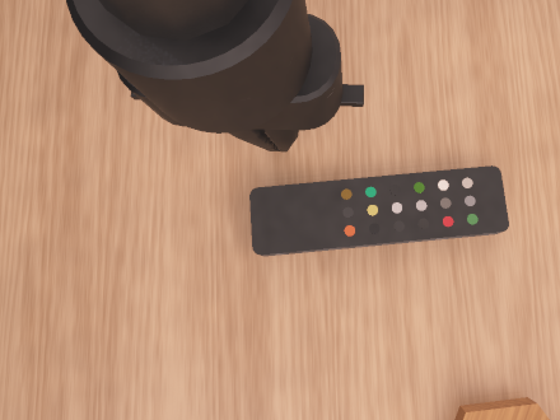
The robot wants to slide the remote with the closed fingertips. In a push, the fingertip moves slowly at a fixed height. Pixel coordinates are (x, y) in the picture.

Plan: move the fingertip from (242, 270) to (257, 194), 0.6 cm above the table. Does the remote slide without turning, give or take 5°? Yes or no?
No
